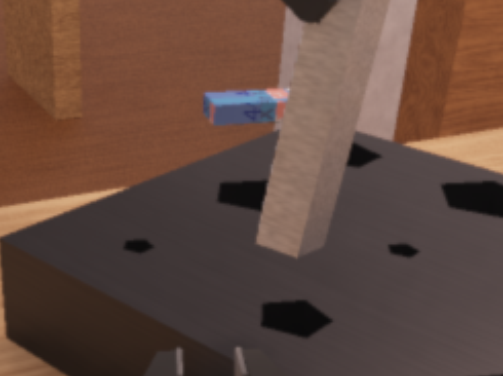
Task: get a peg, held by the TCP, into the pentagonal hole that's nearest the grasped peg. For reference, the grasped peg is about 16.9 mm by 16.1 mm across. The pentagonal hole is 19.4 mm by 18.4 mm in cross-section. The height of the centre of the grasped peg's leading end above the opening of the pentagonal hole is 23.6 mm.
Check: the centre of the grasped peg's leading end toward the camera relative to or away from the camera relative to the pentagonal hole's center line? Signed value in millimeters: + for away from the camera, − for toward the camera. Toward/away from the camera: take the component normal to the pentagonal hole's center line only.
-3.4
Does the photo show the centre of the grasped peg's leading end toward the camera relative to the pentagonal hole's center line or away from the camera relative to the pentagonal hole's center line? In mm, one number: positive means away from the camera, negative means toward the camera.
-3.4
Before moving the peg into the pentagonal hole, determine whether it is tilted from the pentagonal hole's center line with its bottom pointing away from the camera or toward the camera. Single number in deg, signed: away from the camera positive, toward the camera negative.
0
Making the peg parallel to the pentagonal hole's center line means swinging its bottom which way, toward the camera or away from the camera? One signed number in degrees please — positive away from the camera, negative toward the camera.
0
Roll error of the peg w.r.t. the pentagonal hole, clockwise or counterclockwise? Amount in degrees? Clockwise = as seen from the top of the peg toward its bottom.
2° clockwise
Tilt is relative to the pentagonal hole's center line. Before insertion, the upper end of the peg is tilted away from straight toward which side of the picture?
Right
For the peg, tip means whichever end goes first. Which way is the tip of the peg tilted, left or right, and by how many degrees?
Left, 6 degrees
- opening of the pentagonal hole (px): [293, 317]
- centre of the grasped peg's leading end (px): [287, 239]
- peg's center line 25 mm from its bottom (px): [310, 141]
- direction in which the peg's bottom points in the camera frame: [-0.12, 0.83, 0.54]
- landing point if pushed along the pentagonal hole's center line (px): [277, 322]
